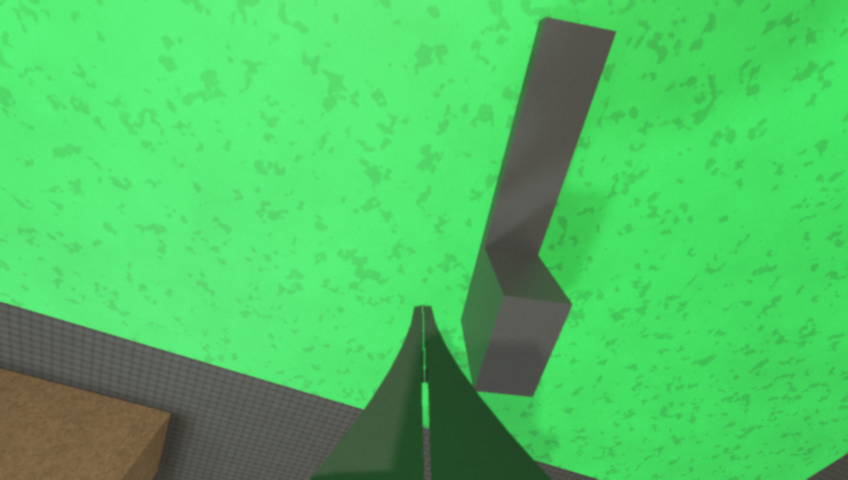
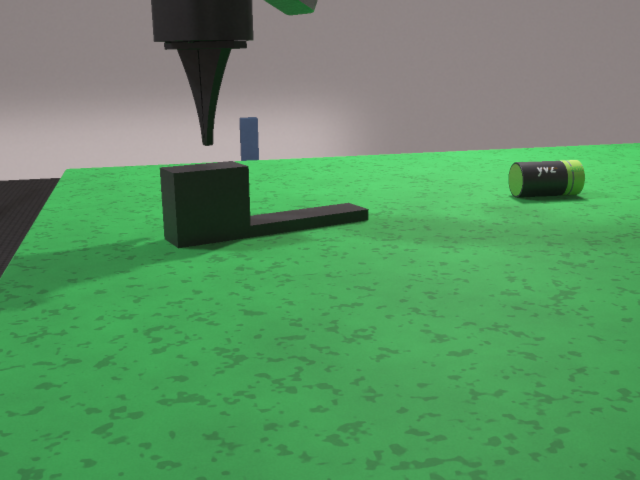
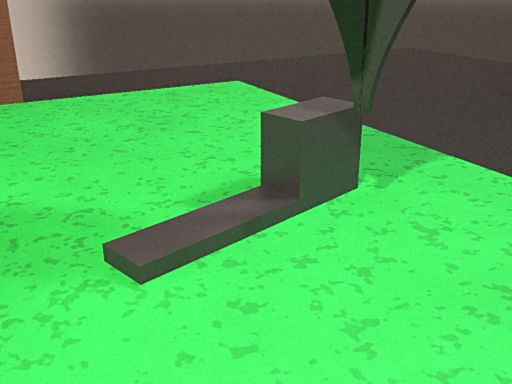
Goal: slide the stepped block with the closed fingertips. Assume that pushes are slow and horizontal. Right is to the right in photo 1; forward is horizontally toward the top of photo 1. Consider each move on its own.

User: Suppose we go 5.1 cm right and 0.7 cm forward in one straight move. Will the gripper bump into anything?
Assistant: No.

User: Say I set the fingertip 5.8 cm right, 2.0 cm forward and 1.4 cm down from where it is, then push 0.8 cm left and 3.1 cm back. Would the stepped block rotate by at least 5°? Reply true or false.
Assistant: false

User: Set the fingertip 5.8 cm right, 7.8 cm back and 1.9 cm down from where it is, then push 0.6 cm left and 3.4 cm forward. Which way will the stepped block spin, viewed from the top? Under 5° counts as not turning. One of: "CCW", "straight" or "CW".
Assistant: straight

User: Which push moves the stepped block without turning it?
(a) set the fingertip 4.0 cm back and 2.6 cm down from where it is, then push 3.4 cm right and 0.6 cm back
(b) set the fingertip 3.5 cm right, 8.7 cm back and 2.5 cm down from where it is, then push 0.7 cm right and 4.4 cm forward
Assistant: (b)

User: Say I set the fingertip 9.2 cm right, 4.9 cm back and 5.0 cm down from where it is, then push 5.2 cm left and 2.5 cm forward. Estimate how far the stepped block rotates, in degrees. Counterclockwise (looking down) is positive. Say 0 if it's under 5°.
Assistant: -22

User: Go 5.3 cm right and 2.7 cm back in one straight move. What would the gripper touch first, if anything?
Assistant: Nothing
